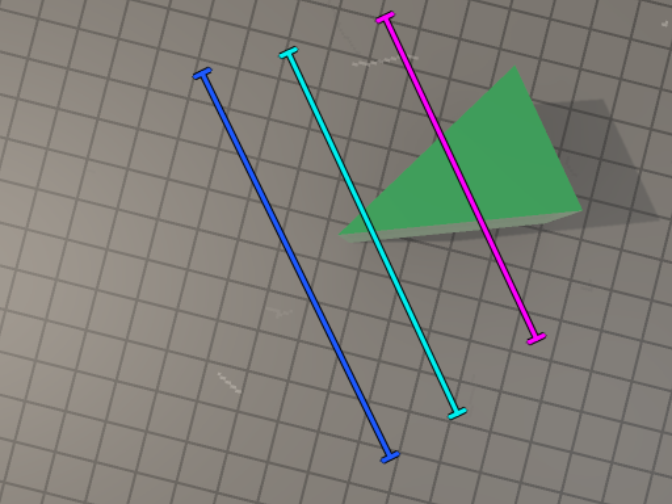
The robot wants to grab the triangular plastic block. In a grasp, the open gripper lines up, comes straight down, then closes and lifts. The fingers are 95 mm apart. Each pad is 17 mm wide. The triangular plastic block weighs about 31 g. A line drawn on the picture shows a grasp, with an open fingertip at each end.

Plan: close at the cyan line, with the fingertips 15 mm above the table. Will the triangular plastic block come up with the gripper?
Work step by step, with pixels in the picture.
Open fingertips: (288, 52) and (457, 413)
Way in: clear.
The fingers overlap it by 30 mm from their tips.
Width at the pads: 9 mm
Once gripped, the pads press on it about 20° from head-on.
Weight: about 31 g
Center of mass: (469, 181), 24 mm horizontally from the middle of where it's gripped
The pads can hold that.
Answer: Yes
